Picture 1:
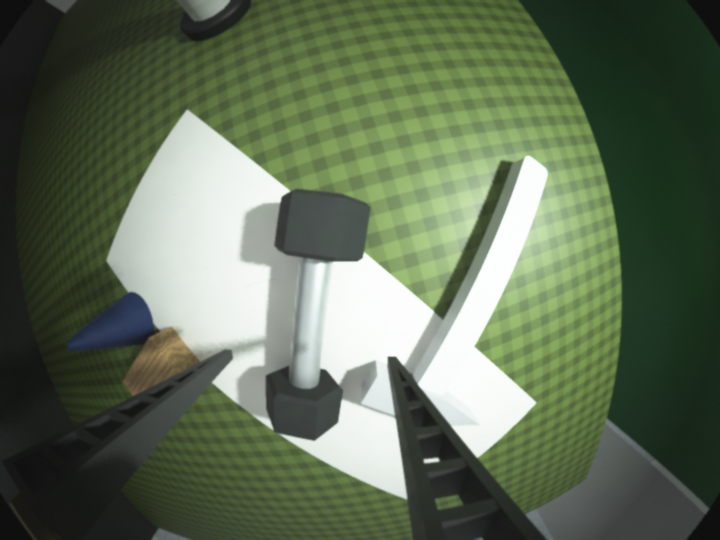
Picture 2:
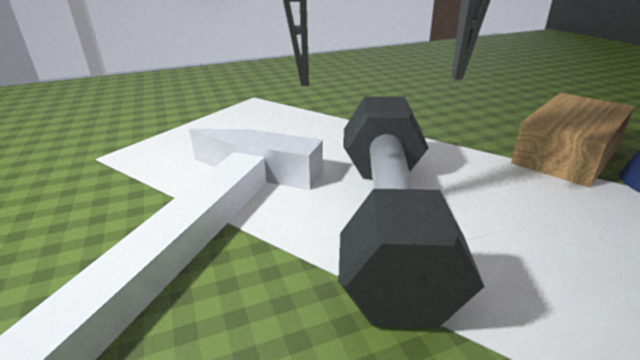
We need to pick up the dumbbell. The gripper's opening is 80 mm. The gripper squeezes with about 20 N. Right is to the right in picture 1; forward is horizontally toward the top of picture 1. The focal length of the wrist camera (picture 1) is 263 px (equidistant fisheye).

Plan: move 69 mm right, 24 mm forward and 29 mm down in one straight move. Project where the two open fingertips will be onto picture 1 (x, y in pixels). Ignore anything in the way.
(364, 301) and (494, 297)

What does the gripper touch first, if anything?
Nothing
